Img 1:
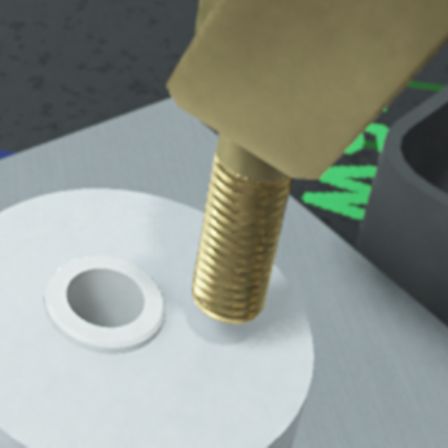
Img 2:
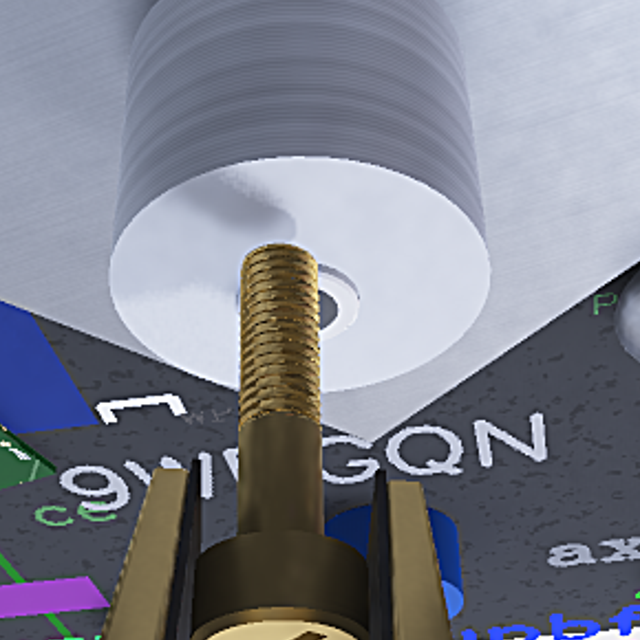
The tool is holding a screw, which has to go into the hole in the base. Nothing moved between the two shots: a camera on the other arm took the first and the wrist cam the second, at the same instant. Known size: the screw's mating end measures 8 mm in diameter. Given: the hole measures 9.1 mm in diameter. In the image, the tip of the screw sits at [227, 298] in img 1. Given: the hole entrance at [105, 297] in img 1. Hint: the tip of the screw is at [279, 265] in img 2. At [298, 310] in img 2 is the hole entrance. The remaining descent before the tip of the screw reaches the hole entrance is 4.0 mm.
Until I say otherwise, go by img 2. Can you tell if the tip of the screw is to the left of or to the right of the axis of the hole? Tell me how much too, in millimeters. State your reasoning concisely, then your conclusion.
Tip at [279, 265], hole at [298, 310]
Gap along the axis ≈ 4.0 mm
Pushed straight in, it lands at [279, 235]
Its miss has a component of 18.0 px to the left
Scale that way ≈ 9.26 px/mm
Offset = 18.0 / 9.26 = 1.9 mm
Answer: left, 1.9 mm

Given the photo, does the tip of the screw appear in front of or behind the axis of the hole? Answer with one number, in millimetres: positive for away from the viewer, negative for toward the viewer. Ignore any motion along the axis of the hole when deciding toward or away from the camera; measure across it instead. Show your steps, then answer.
Img 2: tip at [279, 265], hole at [298, 310]
Img 1: tip at [227, 298], hole at [105, 297]
Let g be the gap along the axis, d the offset away from img 2's camera, and s the offset to the right in img 2
s ≈ -1.9 mm
In img 2 it looks -4.6 mm out along the axis: 0.8 g + 0.6 d + 0.01 s = -4.6
In img 1 it looks 13.1 mm across the axis (right is positive): -0.97 d - 0.23 s = 13.1
Solving: g = 4.1 mm, d = -13.1 mm
Answer: -13.1

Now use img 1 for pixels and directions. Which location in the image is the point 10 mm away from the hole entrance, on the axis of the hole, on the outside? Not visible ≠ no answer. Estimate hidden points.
[112, 233]

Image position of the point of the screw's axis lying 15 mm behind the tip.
[247, 195]

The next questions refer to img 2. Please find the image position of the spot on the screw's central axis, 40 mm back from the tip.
[280, 633]

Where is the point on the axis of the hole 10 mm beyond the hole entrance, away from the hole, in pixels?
[299, 384]

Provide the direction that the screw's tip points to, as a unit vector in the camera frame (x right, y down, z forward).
[-0.02, -0.82, 0.58]

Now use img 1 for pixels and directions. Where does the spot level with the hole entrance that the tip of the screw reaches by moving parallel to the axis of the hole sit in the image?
[222, 323]
